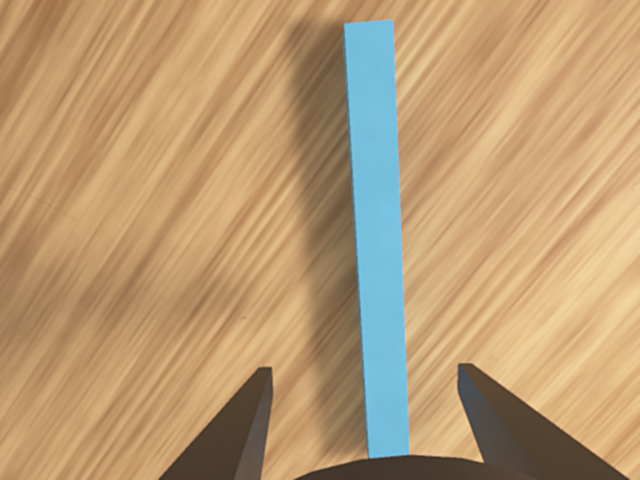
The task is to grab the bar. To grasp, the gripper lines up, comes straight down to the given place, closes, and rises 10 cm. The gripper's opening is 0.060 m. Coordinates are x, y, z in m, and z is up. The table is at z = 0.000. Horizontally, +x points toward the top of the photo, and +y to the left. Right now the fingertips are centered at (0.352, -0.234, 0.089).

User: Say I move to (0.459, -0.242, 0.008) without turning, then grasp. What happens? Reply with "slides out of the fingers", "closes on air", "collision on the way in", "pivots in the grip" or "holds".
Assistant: holds
